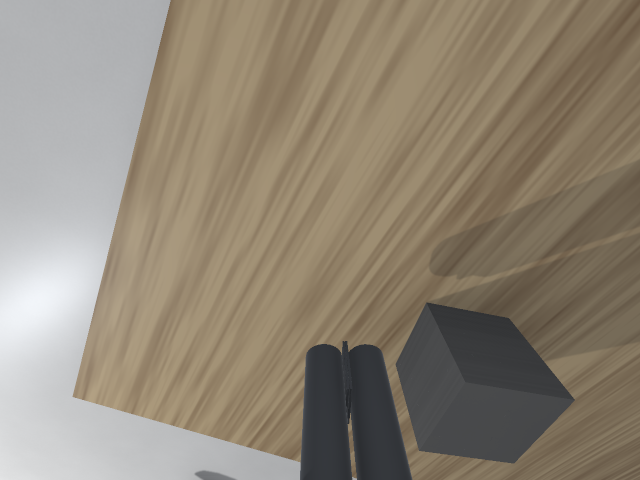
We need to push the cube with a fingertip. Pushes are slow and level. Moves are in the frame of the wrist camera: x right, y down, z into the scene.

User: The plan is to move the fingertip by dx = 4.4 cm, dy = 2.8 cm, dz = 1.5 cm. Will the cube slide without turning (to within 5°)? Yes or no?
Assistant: No

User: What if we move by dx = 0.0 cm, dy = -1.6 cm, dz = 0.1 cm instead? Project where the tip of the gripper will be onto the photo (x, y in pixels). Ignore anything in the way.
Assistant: (343, 315)

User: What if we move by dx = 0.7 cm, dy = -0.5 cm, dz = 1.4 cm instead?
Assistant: (358, 333)
